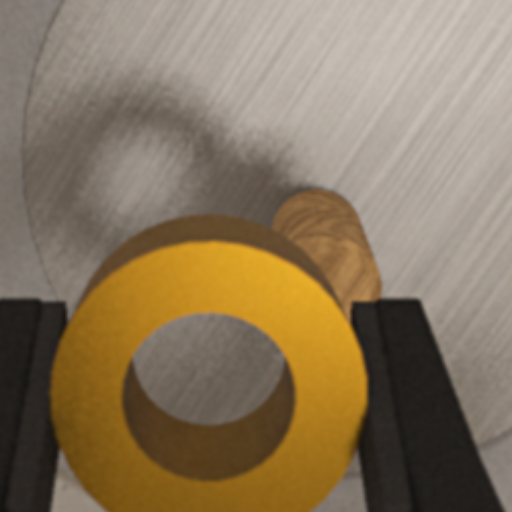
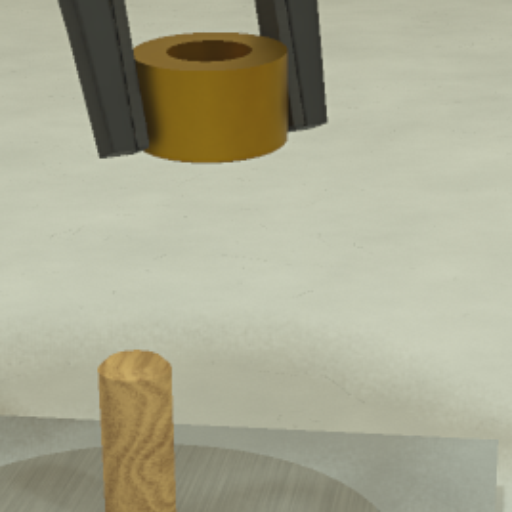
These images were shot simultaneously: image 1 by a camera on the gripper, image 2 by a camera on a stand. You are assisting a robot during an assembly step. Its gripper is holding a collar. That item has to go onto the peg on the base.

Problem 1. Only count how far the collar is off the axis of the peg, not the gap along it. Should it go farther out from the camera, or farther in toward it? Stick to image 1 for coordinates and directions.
Farther out from the camera, 7 mm.
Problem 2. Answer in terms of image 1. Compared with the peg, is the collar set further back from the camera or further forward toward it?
Further forward
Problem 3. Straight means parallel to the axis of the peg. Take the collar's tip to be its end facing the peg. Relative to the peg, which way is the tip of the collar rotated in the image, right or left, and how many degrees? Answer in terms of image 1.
Left, 2 degrees
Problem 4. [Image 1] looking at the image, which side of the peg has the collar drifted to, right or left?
left
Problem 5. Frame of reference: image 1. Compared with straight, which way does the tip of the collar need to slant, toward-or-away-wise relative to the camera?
Toward the camera
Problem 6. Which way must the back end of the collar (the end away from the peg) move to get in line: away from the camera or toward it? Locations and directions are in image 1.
Away from the camera
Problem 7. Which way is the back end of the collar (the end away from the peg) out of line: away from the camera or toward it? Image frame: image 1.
Toward it
